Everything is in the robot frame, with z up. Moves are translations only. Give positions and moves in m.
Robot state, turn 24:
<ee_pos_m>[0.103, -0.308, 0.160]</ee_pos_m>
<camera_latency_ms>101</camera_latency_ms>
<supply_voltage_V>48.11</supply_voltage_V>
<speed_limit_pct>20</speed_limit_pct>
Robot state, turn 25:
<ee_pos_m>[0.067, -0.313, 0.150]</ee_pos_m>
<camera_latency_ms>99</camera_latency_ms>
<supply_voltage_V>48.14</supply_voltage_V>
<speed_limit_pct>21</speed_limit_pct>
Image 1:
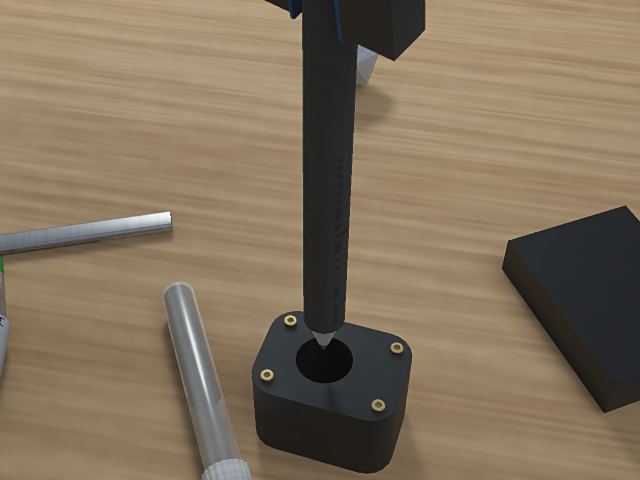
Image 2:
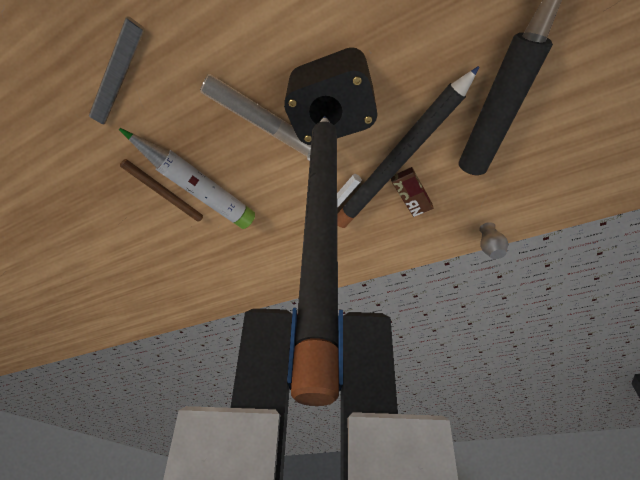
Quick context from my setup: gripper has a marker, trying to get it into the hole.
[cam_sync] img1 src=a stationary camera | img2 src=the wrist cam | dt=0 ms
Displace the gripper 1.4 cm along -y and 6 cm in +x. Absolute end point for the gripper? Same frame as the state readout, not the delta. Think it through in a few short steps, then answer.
Now at [0.067, -0.313, 0.150]
Move by [0.060, -0.014, 0.000]
x: 0.067 + 0.060 = 0.127
y: -0.313 - 0.014 = -0.327
z: 0.150 + 0.000 = 0.150
Answer: [0.127, -0.327, 0.150]

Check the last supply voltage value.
48.14 V

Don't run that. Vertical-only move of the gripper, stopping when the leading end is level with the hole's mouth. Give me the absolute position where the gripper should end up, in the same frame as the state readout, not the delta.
[0.067, -0.313, 0.144]
